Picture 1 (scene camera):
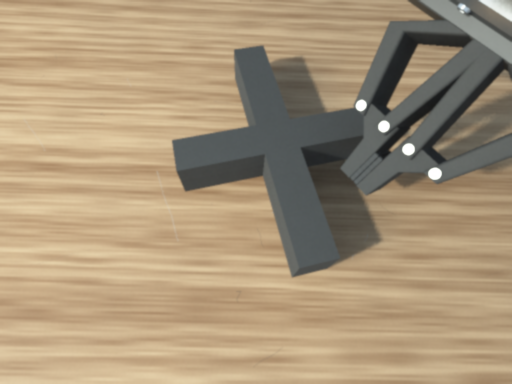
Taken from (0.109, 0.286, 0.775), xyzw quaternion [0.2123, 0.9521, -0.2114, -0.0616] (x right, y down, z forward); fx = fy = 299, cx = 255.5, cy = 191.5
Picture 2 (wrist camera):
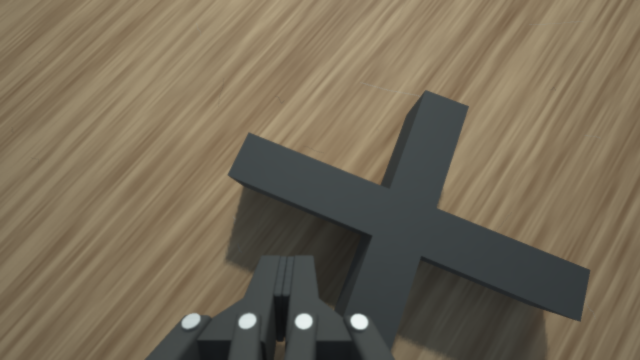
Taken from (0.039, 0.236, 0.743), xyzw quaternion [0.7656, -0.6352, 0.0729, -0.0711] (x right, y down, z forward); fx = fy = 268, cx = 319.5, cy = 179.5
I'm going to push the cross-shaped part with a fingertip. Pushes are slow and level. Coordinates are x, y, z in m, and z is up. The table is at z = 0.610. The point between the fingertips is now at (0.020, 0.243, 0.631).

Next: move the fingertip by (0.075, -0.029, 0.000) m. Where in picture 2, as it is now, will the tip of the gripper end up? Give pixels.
(386, 117)

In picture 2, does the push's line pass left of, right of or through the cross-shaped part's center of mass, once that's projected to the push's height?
Left of it

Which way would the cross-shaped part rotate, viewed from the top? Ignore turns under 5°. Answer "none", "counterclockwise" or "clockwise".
clockwise

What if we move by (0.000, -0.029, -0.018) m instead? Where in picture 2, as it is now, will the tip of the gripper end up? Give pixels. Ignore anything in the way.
(353, 284)
